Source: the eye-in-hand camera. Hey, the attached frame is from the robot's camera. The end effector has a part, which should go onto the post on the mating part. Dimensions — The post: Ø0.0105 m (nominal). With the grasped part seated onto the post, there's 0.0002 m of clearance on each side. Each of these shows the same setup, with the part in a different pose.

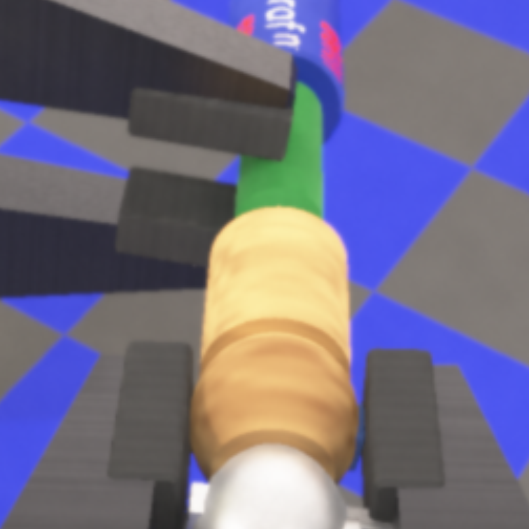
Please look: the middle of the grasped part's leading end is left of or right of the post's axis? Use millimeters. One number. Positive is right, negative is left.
0.1

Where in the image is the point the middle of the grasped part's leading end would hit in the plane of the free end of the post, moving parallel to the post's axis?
(279, 235)

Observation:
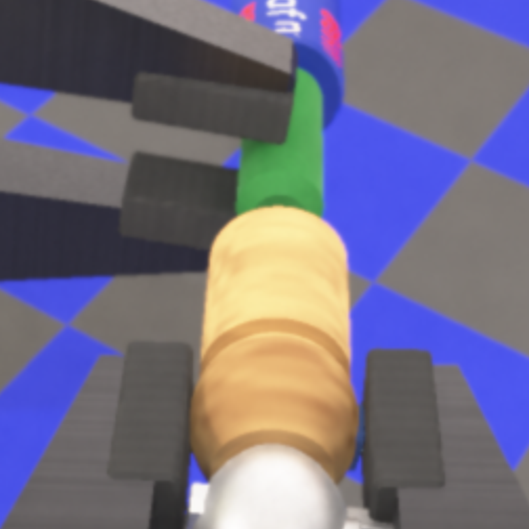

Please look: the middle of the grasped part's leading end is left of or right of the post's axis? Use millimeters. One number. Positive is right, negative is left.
0.0

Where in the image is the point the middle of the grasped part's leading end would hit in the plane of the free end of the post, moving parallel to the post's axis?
(279, 217)

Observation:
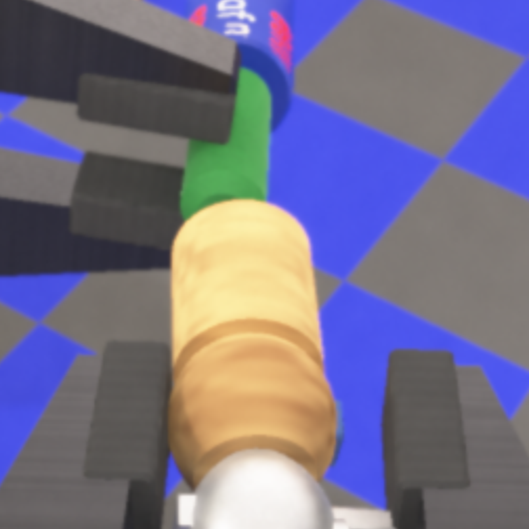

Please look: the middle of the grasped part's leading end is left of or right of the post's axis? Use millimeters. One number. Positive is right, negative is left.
2.5

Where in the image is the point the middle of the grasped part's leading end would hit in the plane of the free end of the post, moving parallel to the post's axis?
(244, 197)
